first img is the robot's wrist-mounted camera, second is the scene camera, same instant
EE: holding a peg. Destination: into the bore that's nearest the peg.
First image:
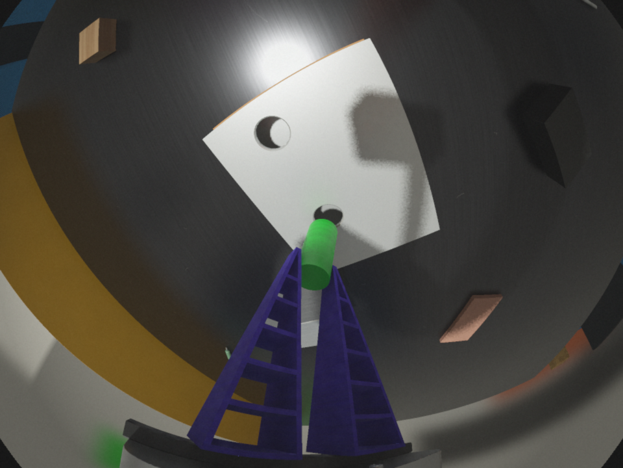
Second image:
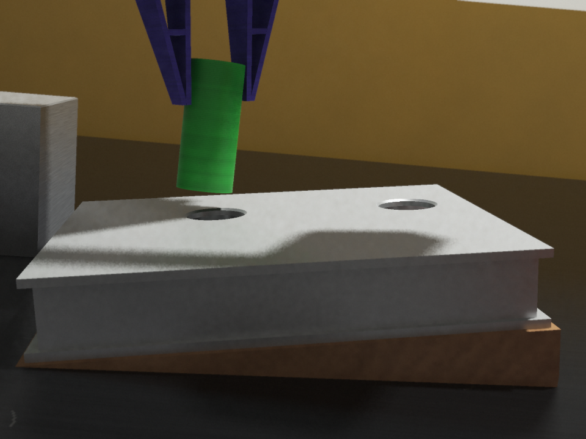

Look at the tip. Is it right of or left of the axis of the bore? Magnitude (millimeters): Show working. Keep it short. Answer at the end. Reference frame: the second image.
Tip at (204, 189), bore at (215, 213)
Gap along the axis ≈ 8.1 mm
Pushed straight in, it lands at (205, 211)
Its miss has a component of 10.1 px left
Scale that way ≈ 2.75 px/mm
Offset = 10.1 / 2.75 = 3.7 mm
=> 3.7 mm left
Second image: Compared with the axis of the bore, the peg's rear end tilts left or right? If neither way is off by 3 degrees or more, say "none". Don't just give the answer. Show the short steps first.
Tip at (204, 189)
30 mm back along its center line: (212, 107)
If it were straight, that would be at (199, 107)
The difference has a component of 12.8 px right
At about 2.78 px/mm, that's 12.8 / 2.78 = 4.6 mm
Its rear end leans asin(4.6 / 30) = 9° that way, so its tip points left
=> Right
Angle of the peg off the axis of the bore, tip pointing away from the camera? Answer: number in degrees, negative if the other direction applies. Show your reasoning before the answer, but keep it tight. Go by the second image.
If it were straight, the peg would be seen about 81° from end-on
It's seen about 85° from end-on
Its rear end leans 85 - 81 = 4° away from the camera, so its tip points toward the camera
=> -4
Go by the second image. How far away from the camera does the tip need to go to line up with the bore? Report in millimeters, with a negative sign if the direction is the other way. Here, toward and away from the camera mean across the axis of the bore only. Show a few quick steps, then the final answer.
The second image: tip at (204, 189), bore at (215, 213)
The first image: tip at (322, 231), bore at (328, 217)
Let g be the gap along the axis, d the offset away from the second image's camera, and s the offset to the right in the second image
s ≈ -3.7 mm
In the second image it looks 9.2 mm out along the axis: 0.98 g + 0.19 d = 9.2
In the first image it looks -4.3 mm across the axis (right is positive): -0.9 d - 0.44 s = -4.3
Solving: g = 8.1 mm, d = 6.6 mm
=> -6.6
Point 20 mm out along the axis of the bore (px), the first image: (329, 235)
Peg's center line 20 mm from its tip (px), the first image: (318, 248)
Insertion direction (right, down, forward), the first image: [0.03, -0.65, 0.76]
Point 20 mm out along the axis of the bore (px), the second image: (212, 159)
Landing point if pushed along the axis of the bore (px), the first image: (322, 224)
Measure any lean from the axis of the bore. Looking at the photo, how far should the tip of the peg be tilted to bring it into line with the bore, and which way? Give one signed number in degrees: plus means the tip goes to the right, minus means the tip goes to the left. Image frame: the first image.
-8°
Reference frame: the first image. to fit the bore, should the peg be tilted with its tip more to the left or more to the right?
left
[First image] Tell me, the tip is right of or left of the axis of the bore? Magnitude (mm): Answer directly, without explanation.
4.1 mm left
